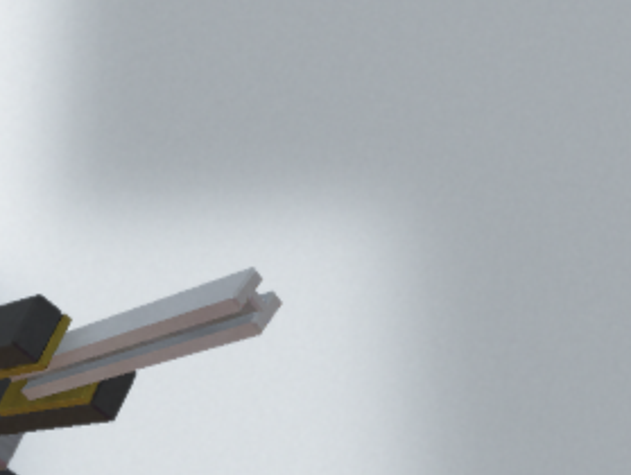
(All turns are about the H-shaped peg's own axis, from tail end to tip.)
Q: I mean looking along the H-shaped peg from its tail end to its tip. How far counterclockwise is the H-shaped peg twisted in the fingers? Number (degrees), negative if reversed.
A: 13
